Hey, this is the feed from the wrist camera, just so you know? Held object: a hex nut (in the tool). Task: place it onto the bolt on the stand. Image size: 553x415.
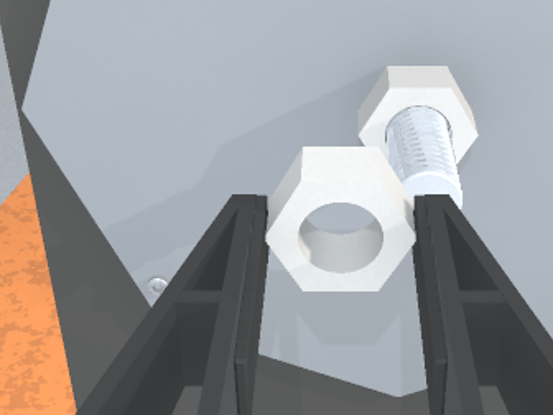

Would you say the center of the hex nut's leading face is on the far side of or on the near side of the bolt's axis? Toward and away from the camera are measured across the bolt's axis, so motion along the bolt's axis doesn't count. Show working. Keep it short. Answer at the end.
Leading end at (340, 200), bolt at (427, 203)
Gap along the axis ≈ 9.3 mm
Pushed straight on, it lands at (340, 170)
Its miss has a component of 39.3 px to the near side
Scale that way ≈ 5.25 px/mm
Offset = 39.3 / 5.25 = 7.5 mm
Answer: near side
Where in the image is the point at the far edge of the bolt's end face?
(429, 232)
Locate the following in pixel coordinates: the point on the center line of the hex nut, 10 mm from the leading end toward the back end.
(340, 237)
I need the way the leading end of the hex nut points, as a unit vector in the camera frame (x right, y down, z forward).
[0.00, -0.53, 0.85]
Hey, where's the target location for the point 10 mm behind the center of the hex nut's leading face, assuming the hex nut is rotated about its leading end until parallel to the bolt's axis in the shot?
(340, 237)
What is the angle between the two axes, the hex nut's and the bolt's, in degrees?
0
